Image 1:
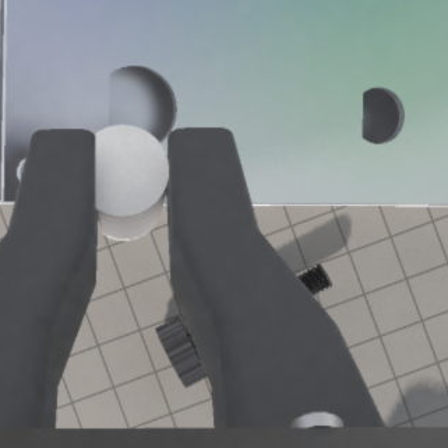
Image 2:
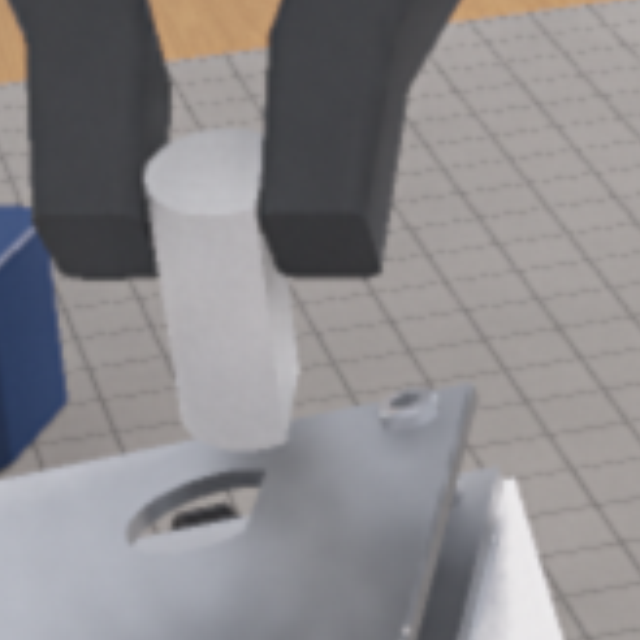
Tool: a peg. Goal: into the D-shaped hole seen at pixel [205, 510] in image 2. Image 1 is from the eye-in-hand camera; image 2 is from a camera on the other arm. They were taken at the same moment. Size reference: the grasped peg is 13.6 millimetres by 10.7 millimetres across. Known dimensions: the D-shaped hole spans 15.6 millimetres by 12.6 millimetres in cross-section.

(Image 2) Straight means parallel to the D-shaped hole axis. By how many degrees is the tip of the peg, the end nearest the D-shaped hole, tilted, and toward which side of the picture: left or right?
8° to the left
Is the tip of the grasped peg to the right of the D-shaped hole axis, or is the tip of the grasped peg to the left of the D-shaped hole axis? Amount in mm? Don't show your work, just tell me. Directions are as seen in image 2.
Right, 7 mm
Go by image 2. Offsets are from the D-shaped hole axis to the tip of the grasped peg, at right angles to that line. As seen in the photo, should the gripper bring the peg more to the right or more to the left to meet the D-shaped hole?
It should bring it more to the left.
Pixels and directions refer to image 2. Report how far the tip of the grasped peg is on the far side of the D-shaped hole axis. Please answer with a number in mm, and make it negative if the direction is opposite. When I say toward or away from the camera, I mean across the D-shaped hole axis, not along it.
15
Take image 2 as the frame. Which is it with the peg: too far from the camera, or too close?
Too far from the camera, 15 mm.
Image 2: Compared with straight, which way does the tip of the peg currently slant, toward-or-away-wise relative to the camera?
Away from the camera
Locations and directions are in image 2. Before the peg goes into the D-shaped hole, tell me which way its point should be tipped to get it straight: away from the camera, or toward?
Toward
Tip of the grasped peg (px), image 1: (124, 202)
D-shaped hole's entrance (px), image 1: (135, 108)
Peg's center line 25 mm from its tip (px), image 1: (122, 172)
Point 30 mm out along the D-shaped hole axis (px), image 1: (183, 99)
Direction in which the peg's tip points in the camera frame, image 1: [0.02, 0.23, 0.97]
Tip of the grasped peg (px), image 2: (251, 405)
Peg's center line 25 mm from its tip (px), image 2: (222, 189)
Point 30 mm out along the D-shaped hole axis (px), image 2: (101, 213)
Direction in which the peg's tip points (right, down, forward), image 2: [0.05, 0.73, 0.68]
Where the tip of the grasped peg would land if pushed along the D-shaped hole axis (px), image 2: (259, 426)
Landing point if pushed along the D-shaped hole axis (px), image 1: (121, 201)
